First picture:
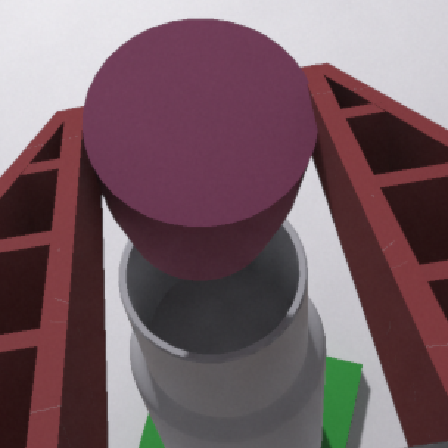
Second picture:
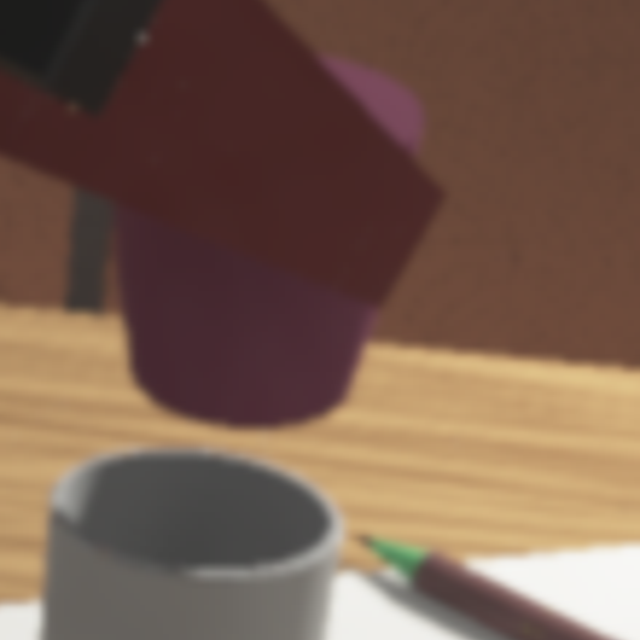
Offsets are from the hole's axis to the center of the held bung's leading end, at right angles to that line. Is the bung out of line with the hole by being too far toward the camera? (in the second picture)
No

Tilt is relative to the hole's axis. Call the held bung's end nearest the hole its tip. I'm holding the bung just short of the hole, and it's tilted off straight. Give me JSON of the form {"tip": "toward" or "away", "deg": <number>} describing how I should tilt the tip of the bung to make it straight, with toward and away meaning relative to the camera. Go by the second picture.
{"tip": "toward", "deg": 6}

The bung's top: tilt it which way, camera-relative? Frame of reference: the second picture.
Away from the camera.

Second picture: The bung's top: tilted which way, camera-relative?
Toward the camera.

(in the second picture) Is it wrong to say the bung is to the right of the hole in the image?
No
